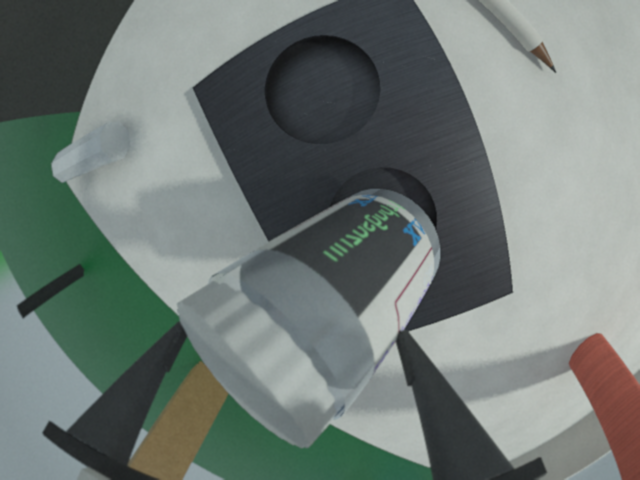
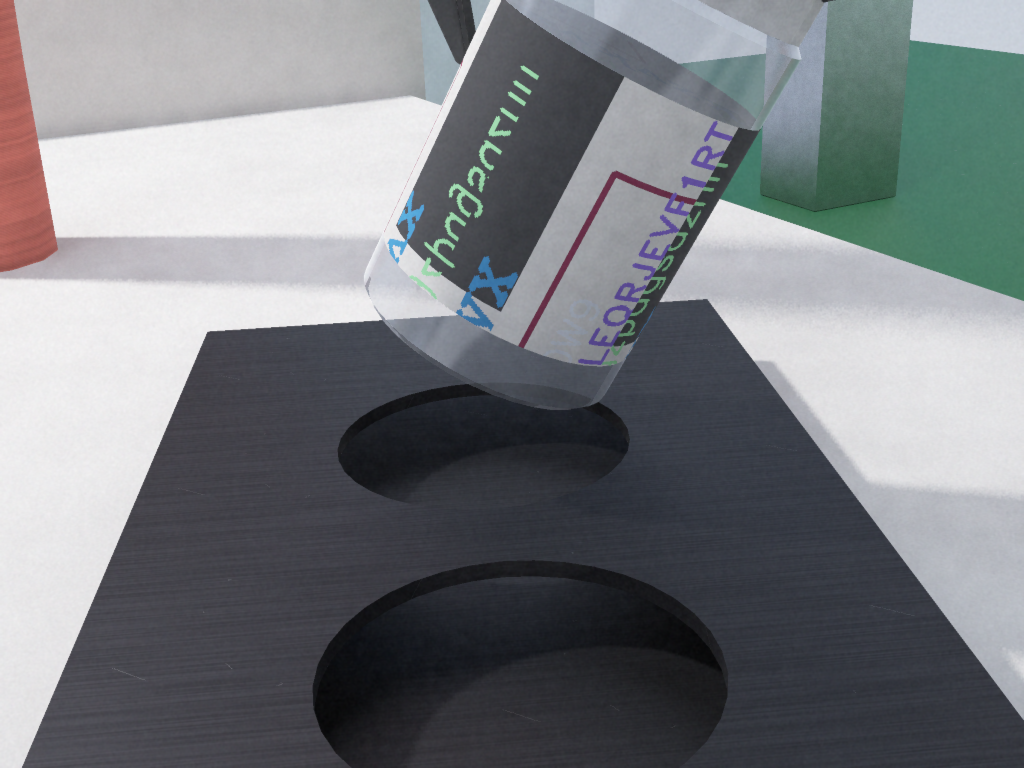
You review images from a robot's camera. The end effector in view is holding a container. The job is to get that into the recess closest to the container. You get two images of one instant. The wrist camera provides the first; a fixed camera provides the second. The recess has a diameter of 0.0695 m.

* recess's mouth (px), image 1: [383, 223]
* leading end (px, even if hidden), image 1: [384, 244]
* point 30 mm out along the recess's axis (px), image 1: [385, 241]
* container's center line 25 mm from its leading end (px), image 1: [362, 267]
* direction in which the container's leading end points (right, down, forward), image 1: [0.61, -0.41, 0.68]
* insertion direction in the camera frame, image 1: [0.17, -0.37, 0.91]
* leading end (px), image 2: [484, 334]
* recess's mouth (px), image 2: [483, 438]
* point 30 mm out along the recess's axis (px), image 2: [477, 320]
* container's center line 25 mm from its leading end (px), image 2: [532, 243]
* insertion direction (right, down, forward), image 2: [0.04, 0.92, 0.39]
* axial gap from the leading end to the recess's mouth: 2.5 cm
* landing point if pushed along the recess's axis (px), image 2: [489, 432]
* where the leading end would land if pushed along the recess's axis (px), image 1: [382, 229]
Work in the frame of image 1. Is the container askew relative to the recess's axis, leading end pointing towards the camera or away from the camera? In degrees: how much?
1 deg towards
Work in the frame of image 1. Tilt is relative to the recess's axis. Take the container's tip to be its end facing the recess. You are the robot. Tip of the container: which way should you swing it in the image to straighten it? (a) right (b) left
b
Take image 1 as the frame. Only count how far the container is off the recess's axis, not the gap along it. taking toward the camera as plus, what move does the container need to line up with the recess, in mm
+4 mm
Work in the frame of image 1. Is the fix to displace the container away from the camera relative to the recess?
No
